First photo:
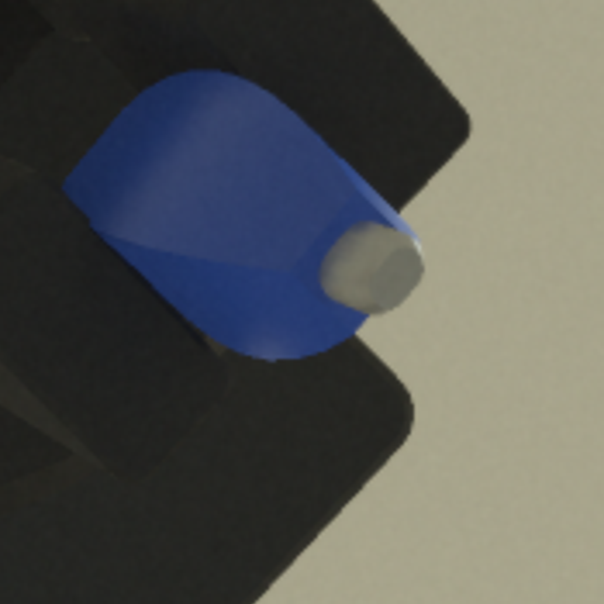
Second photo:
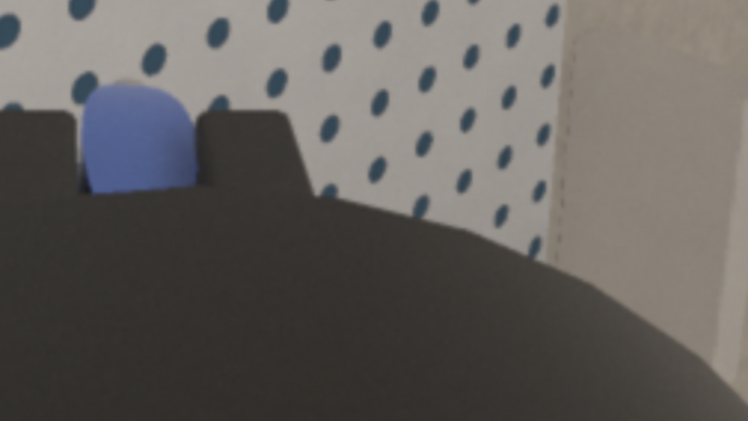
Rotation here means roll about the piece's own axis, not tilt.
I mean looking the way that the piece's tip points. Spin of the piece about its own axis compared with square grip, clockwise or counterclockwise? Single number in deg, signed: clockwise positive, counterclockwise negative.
4

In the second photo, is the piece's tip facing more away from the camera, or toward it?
away

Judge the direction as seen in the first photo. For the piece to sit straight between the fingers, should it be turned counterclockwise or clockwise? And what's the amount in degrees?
clockwise, 4°

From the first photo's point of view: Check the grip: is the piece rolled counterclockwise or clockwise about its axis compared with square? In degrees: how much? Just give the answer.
counterclockwise, 4°
